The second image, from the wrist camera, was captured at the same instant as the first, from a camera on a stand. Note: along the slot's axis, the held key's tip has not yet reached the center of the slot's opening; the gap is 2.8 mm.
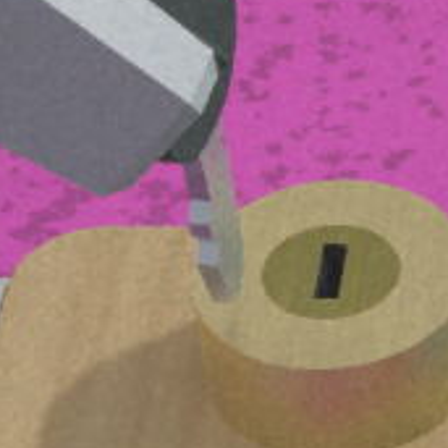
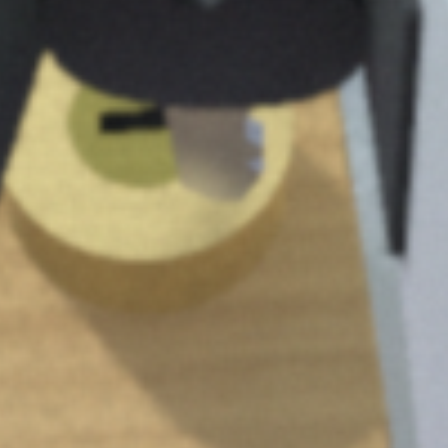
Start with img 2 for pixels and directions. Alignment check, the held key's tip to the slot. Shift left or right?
left

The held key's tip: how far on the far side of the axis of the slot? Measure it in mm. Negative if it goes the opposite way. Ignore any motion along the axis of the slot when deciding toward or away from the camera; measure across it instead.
-8.3

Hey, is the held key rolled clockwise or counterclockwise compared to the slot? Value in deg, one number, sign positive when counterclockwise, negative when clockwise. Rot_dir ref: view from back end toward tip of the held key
-7

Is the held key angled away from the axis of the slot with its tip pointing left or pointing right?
right

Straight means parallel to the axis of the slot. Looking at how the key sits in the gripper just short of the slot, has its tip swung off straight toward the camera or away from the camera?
Its tip has swung 3° away from the camera.

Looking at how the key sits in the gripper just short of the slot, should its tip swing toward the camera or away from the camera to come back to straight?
Its tip should swing 3° toward the camera.

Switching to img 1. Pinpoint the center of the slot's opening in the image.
(330, 271)

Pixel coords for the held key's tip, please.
(227, 296)

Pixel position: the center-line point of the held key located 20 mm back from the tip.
(196, 124)

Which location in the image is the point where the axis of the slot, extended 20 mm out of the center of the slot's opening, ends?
(312, 111)

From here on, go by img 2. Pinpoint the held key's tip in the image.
(227, 190)

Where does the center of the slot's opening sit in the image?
(142, 120)

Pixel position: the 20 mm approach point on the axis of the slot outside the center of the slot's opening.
(135, 1)

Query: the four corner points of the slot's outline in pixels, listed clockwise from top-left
(98, 111), (184, 105), (186, 129), (99, 135)

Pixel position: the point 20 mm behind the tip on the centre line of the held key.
(212, 87)

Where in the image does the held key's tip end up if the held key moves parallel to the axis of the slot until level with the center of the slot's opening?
(227, 204)

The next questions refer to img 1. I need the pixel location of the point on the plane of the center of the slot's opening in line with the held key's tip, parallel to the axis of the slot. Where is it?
(230, 317)
